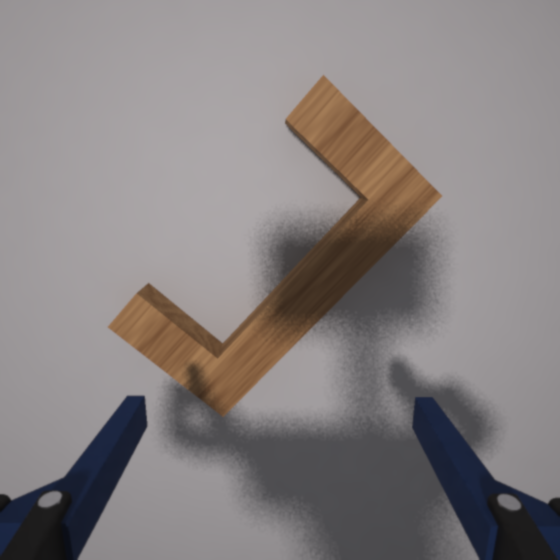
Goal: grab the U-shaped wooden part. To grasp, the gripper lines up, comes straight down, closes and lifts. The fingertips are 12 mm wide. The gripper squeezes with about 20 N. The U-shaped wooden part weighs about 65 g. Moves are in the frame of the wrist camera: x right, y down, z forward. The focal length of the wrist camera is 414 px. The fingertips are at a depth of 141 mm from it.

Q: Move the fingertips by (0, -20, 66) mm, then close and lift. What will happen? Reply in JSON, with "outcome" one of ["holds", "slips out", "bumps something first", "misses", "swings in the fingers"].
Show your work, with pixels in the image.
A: Open fingertips: (189, 329) and (371, 330)
Their height above the table: 12 mm
Way in: a finger hits the U-shaped wooden part at (175, 345).
Answer: {"outcome": "bumps something first"}
